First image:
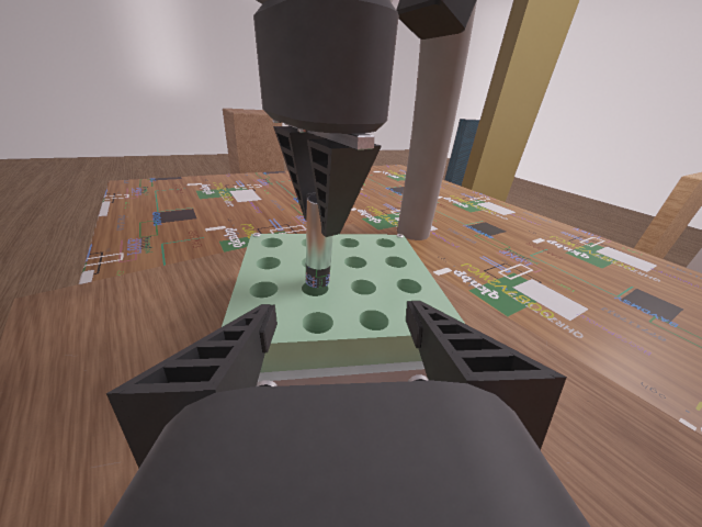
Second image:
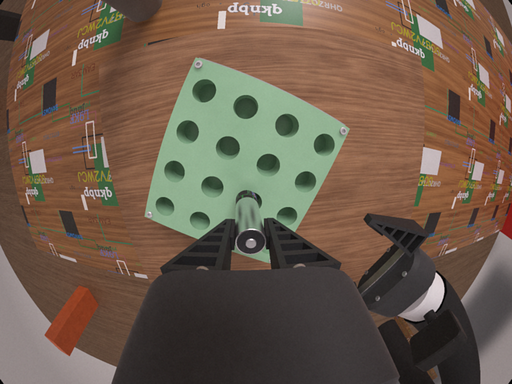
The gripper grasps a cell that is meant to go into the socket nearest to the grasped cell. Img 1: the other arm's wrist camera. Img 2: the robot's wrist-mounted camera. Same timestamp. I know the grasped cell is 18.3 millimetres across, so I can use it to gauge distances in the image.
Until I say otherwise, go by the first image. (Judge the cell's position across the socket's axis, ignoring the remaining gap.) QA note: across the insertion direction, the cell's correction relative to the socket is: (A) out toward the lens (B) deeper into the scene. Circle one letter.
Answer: A

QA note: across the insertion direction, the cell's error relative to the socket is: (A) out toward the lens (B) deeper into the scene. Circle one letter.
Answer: B

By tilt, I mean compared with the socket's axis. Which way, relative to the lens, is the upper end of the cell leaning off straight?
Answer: Toward the lens

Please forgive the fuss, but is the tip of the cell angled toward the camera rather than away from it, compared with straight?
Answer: No

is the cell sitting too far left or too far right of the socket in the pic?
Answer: too far right

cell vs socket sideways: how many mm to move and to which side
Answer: 2 mm, left

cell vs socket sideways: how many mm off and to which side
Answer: 2 mm, right
